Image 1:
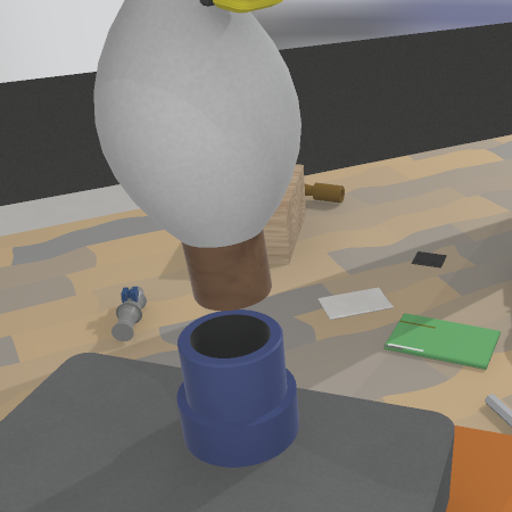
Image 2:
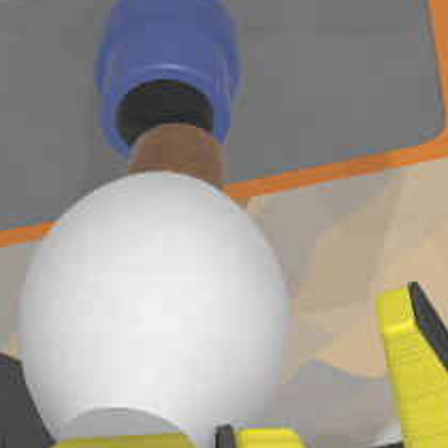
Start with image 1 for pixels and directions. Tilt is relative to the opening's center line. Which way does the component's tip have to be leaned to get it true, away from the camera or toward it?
Away

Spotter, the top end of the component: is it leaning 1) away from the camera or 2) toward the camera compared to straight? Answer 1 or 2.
1

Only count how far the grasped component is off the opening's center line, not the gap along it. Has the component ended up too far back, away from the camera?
No

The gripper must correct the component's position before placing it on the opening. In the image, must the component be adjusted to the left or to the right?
To the left

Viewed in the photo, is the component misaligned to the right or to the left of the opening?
Right

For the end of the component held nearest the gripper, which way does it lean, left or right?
left

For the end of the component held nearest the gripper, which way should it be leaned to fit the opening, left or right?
right

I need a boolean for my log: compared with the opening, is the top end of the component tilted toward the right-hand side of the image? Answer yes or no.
no
